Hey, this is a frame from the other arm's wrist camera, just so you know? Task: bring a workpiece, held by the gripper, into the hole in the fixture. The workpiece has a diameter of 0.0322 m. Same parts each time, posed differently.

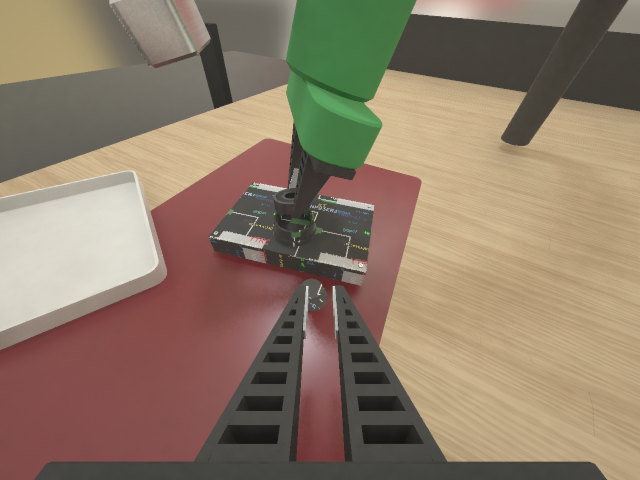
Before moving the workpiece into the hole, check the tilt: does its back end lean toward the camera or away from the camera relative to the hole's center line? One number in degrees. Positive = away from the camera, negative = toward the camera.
11

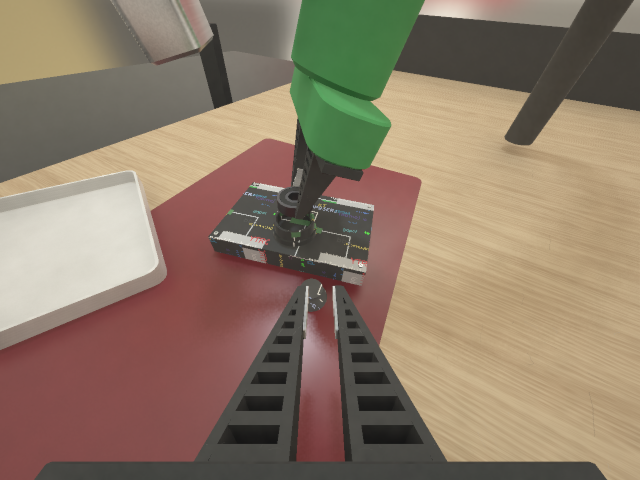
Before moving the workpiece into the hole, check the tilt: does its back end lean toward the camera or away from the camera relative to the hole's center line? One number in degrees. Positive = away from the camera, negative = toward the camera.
0

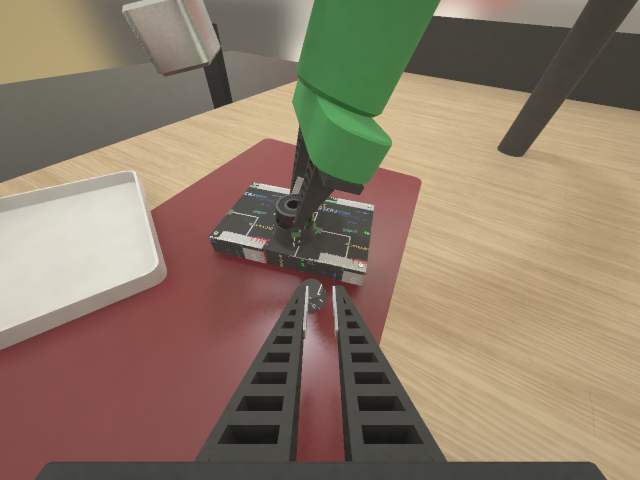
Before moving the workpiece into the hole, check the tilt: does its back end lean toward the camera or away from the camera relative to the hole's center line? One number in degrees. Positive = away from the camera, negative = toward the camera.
0

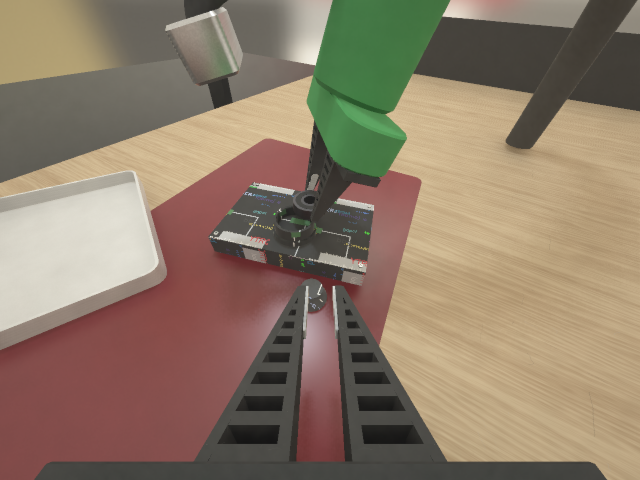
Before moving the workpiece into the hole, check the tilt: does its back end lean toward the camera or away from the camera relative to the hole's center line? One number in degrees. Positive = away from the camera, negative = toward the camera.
0

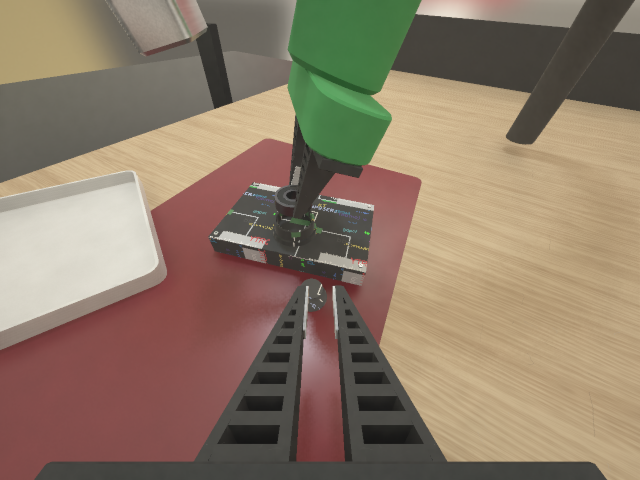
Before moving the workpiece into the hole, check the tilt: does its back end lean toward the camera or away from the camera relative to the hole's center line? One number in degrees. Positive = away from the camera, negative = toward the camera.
0

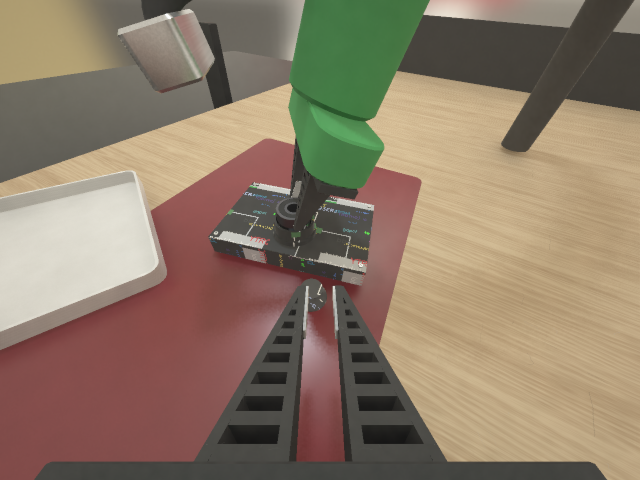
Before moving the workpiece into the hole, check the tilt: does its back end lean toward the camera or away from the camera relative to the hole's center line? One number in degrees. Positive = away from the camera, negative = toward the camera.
0

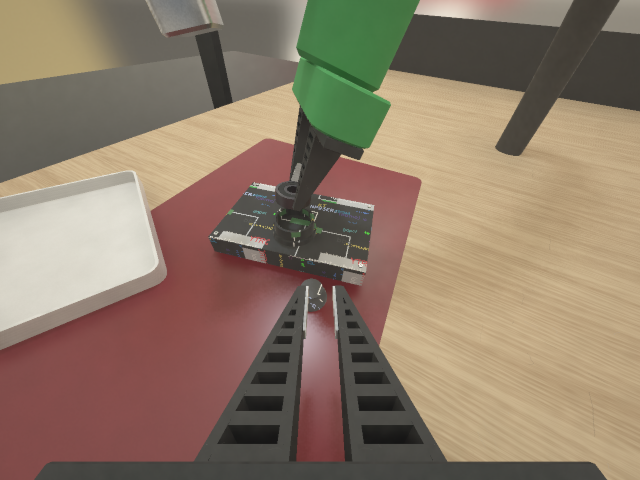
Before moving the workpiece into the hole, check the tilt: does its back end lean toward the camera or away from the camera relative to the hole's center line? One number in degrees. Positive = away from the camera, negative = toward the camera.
5

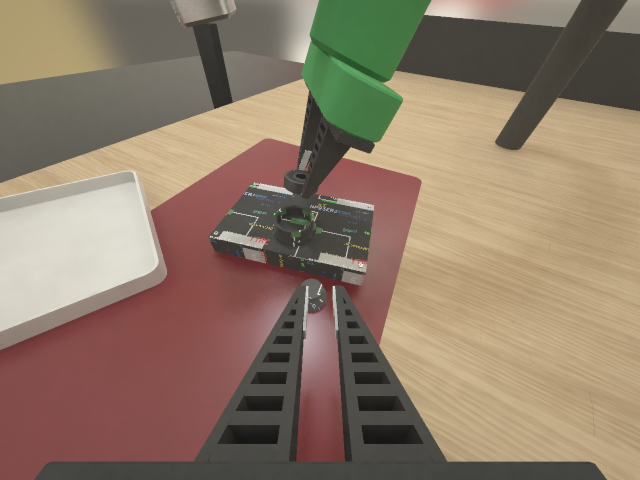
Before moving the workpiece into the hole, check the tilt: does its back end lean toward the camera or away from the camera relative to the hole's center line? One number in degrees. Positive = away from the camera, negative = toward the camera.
9
